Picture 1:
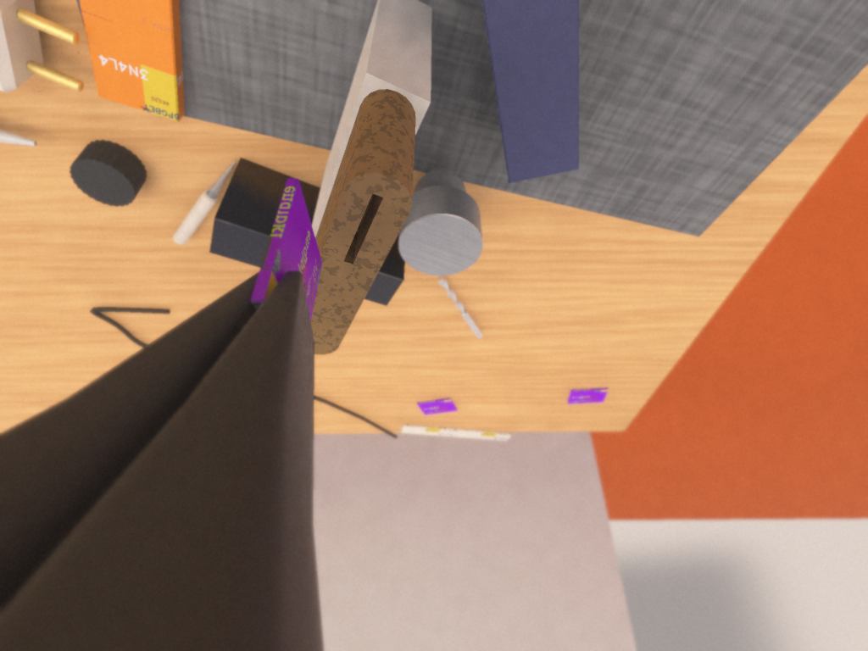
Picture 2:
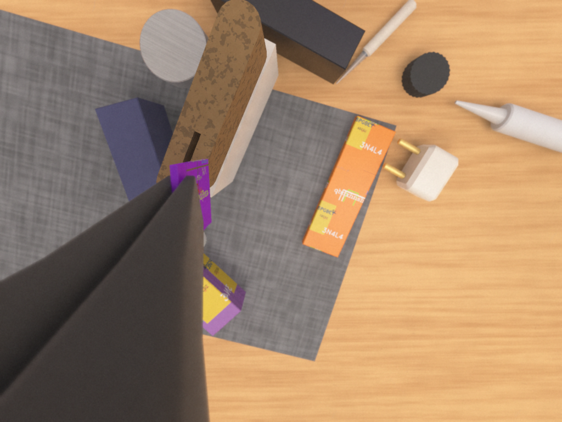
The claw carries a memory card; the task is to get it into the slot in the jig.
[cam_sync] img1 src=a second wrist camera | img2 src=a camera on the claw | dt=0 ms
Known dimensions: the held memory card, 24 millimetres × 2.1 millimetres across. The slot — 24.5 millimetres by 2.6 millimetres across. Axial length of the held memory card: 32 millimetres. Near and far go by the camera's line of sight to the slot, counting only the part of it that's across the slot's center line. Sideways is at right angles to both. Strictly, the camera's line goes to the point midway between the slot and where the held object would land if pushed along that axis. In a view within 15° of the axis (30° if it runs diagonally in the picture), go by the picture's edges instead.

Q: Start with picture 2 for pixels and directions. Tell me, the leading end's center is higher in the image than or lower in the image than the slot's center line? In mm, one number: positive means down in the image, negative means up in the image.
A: 13.4

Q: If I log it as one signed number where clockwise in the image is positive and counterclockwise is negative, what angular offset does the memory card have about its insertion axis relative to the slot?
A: -25°

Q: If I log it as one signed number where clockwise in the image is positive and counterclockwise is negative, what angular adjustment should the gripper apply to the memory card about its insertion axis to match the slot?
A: 25°

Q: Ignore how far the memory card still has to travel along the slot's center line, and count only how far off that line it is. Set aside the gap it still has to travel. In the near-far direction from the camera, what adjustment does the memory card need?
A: Move it farther from the camera.

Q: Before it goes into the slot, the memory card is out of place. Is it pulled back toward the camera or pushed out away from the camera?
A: Pulled back

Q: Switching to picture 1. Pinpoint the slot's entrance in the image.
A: (362, 231)

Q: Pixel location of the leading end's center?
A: (306, 223)

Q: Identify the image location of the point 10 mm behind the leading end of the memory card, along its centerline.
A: (299, 256)

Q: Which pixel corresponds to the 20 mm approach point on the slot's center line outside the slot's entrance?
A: (353, 291)

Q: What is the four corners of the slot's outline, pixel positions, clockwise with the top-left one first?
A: (372, 193), (383, 197), (353, 264), (343, 261)

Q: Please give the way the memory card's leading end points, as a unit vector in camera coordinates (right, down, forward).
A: [-0.01, -0.80, 0.59]

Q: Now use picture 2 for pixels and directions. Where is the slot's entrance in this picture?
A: (186, 161)

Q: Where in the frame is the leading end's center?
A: (207, 191)

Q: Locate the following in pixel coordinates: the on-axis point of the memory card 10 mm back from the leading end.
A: (199, 195)

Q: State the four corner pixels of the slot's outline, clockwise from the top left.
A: (194, 131), (200, 134), (178, 190), (172, 187)

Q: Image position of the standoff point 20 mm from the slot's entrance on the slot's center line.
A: (167, 165)

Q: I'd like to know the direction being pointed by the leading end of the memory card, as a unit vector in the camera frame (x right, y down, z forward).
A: [0.01, -0.22, 0.98]

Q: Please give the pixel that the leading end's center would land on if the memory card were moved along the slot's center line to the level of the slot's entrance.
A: (213, 187)

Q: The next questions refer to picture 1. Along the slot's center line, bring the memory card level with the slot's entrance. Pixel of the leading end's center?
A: (313, 197)
